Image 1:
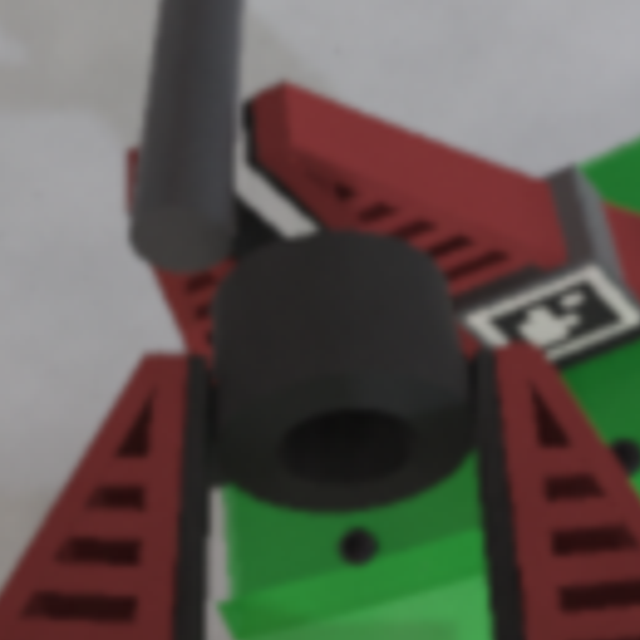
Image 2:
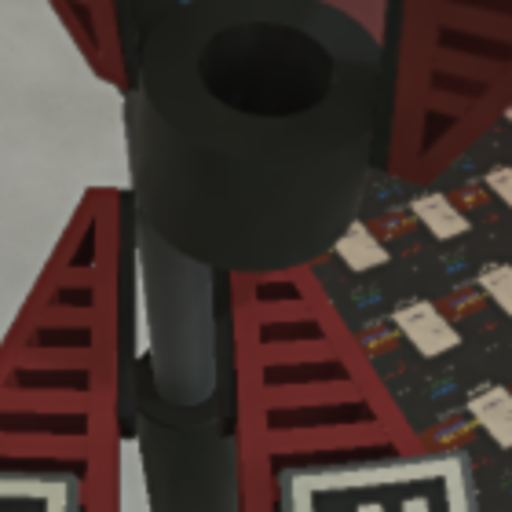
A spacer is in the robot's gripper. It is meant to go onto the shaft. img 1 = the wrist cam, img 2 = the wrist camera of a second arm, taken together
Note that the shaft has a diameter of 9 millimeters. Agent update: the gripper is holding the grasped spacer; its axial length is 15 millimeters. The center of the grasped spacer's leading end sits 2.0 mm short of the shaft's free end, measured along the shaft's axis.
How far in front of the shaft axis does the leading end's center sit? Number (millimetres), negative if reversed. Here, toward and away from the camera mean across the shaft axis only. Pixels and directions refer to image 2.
+12
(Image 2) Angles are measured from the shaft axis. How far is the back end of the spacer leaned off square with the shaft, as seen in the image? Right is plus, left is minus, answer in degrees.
5°
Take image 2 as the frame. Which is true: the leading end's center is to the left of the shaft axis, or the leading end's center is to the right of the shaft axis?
Right
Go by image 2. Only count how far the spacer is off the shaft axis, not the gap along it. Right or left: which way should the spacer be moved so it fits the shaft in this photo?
left
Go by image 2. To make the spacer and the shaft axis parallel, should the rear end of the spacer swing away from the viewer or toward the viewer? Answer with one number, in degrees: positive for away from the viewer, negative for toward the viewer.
0
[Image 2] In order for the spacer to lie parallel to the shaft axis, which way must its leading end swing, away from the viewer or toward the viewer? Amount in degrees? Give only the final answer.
0°
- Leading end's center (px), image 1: [330, 307]
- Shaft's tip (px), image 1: [179, 241]
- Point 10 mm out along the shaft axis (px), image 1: [171, 333]
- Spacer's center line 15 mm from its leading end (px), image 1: [347, 443]
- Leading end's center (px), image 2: [248, 183]
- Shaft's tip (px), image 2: [165, 107]
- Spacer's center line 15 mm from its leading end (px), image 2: [266, 71]
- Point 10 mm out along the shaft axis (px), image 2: [160, 38]
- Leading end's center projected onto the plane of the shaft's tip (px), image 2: [248, 196]
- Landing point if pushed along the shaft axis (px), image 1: [330, 289]
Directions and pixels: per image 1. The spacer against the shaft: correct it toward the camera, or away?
toward the camera
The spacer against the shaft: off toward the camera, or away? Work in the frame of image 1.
away
